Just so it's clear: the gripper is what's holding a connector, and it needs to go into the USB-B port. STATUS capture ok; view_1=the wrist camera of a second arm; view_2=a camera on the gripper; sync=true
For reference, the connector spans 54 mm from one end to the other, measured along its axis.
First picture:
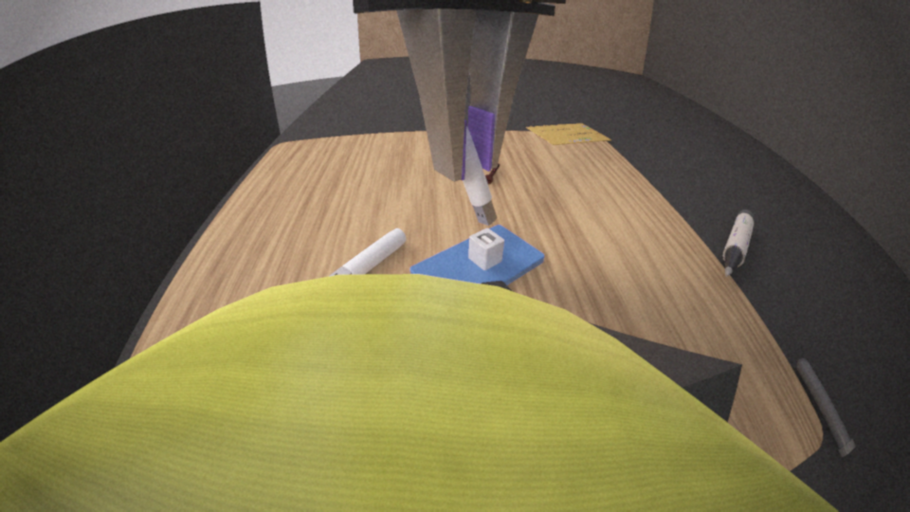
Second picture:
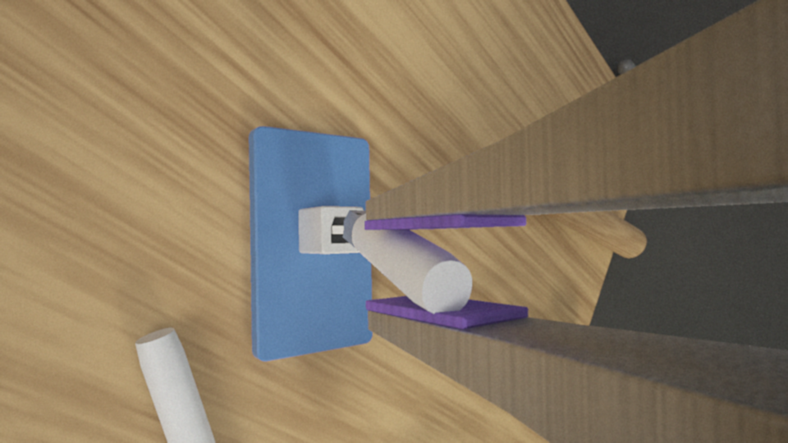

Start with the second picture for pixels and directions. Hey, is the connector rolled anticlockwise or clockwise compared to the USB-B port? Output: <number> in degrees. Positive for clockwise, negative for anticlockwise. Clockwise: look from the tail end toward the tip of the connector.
0.0
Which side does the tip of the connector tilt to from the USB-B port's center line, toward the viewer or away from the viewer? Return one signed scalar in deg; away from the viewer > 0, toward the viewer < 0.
+16.8
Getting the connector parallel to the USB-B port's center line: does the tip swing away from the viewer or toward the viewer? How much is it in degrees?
16.8° toward
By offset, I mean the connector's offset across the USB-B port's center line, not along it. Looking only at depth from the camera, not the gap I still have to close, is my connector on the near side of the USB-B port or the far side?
It's on the near side.
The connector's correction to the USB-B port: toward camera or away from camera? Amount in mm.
Away from camera, 1.2 mm.
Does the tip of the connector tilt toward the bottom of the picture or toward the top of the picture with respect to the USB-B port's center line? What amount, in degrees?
12.5° up
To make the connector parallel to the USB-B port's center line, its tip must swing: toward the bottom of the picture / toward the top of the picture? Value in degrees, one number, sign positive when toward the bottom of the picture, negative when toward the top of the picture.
+12.5
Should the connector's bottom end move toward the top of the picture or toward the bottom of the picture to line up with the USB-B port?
down
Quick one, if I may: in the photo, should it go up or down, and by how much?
Down, 1.5 mm
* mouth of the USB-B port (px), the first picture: (487, 237)
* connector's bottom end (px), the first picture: (488, 220)
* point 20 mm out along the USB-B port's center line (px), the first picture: (489, 205)
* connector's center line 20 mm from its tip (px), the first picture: (476, 186)
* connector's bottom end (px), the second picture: (358, 223)
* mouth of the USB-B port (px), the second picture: (343, 229)
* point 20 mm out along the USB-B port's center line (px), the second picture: (384, 228)
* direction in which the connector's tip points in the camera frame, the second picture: [-0.34, -0.20, 0.92]
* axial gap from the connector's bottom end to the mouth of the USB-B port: 9.7 mm
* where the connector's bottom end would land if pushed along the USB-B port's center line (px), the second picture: (339, 224)
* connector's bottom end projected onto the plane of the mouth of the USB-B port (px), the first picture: (487, 235)
